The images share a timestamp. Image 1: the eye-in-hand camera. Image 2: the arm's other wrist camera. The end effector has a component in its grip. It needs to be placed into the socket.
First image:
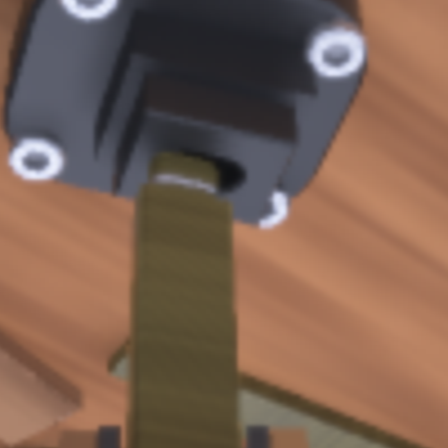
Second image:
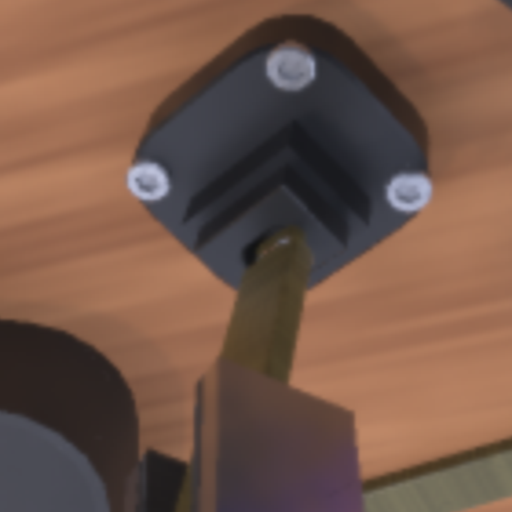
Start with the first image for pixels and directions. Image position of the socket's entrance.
(203, 172)
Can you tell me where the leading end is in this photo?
(182, 167)
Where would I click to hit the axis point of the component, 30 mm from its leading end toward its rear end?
(183, 381)
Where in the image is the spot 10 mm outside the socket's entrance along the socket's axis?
(205, 236)
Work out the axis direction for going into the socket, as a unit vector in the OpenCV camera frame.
[0.00, -0.71, 0.71]
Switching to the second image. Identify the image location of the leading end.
(282, 243)
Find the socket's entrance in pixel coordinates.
(268, 251)
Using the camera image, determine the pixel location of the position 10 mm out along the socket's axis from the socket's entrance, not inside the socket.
(260, 290)
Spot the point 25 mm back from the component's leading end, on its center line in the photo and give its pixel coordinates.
(258, 347)
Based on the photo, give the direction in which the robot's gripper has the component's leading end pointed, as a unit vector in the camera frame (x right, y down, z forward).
[0.16, -0.51, 0.85]
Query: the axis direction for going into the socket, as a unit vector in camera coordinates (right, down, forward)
[0.14, -0.52, 0.84]
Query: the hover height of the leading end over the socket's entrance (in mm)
0 mm
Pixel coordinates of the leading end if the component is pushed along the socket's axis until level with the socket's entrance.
(282, 242)
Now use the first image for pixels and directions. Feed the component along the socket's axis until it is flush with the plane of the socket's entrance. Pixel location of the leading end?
(182, 166)
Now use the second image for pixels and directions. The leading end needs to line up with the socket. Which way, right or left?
Left
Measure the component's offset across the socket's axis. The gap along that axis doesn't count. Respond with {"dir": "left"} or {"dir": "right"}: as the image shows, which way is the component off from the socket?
{"dir": "right"}
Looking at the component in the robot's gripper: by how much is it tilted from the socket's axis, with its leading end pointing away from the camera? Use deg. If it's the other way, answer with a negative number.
1
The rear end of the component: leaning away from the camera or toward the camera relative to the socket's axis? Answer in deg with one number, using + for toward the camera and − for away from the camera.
1
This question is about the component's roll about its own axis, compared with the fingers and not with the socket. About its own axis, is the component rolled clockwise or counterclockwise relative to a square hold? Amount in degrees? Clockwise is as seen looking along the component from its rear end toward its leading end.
Clockwise, 18°
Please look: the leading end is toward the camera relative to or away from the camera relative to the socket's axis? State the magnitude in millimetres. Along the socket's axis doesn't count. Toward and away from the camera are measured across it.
Toward, 2 mm
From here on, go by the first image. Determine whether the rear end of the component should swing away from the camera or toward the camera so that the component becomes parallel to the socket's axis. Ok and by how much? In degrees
Toward, 1°
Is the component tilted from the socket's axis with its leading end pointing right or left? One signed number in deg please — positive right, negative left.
0
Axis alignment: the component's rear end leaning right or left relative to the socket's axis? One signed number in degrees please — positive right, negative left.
0
